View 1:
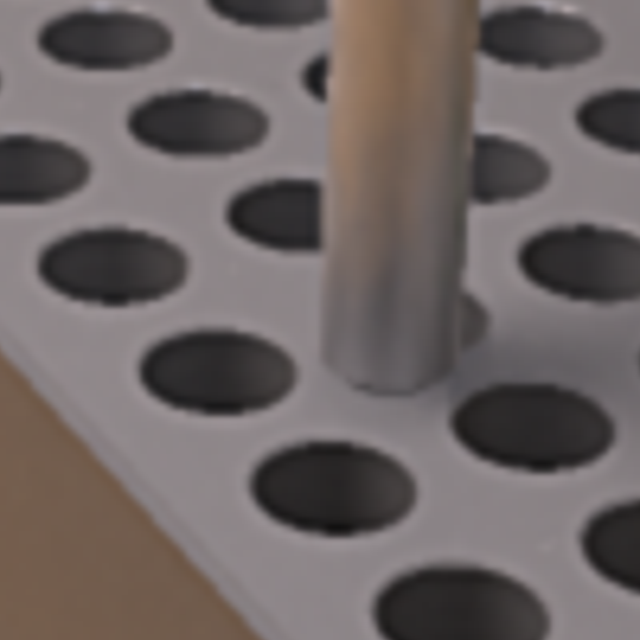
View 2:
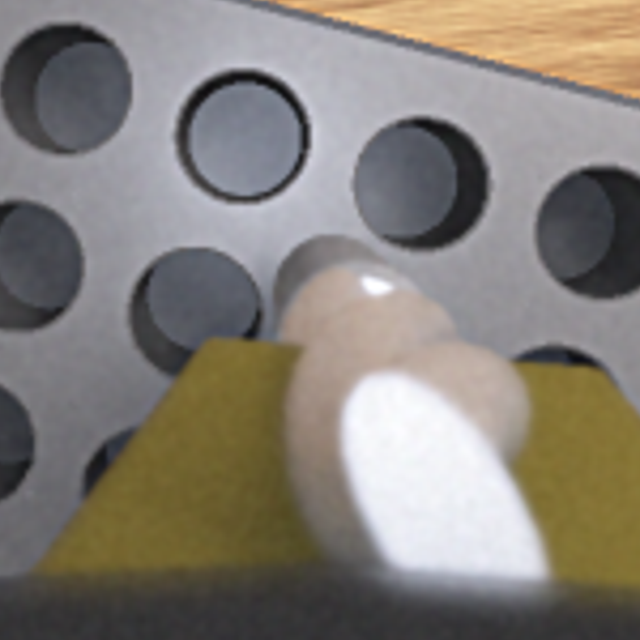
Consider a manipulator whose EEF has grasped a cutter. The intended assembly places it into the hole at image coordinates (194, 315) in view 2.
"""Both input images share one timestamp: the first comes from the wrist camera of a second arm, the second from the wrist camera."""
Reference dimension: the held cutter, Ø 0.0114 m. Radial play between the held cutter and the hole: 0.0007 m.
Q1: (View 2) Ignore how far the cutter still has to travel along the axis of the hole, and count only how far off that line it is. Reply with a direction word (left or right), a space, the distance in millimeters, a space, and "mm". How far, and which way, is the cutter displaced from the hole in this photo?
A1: right 13.4 mm
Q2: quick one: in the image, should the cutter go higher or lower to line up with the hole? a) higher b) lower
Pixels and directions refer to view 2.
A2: b
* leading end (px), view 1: [388, 363]
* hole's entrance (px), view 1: [533, 423]
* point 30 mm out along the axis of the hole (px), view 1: [556, 86]
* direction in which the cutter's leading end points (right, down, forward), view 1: [-0.01, 0.89, 0.46]
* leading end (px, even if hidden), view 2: [331, 291]
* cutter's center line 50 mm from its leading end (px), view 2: [360, 347]
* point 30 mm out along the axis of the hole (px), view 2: [179, 349]
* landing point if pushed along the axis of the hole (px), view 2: [331, 291]
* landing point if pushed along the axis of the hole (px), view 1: [388, 364]
